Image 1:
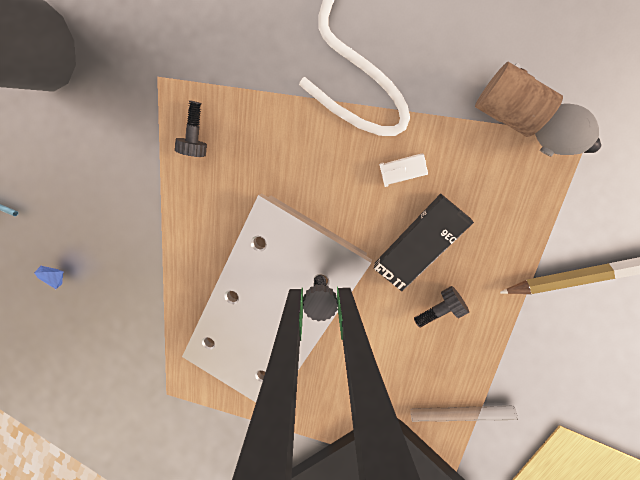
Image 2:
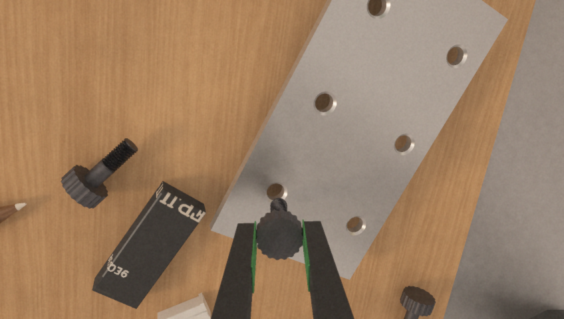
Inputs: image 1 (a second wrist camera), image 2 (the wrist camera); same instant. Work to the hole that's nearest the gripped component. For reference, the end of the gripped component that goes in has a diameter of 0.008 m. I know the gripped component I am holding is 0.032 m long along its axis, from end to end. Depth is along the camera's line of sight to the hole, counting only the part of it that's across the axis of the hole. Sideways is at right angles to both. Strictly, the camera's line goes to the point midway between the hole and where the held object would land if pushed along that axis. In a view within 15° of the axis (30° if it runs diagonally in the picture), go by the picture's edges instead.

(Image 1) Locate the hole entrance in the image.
[321, 281]
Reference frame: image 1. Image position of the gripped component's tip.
[319, 280]
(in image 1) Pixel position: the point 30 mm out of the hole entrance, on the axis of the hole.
[310, 303]
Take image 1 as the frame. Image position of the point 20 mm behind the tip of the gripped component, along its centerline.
[320, 295]
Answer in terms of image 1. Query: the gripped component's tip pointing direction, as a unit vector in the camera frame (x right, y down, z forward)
[-0.01, -0.33, 0.94]
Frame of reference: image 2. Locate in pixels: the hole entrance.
[276, 192]
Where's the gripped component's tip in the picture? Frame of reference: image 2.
[278, 205]
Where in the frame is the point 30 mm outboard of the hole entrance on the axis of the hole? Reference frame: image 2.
[293, 221]
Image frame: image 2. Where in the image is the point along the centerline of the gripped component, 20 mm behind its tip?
[279, 225]
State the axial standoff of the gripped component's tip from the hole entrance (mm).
6 mm
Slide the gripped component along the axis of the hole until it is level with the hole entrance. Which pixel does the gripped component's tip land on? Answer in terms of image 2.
[275, 199]
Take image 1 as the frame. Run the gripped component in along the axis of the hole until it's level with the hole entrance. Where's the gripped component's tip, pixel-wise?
[321, 276]
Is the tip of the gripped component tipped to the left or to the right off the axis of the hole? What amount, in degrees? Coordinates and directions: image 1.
Left, 12°
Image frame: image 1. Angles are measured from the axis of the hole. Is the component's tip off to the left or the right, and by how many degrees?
The left, 12°
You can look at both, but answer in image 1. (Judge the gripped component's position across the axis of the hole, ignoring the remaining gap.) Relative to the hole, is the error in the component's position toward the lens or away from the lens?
Toward the lens
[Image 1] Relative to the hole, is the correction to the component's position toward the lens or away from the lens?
Away from the lens
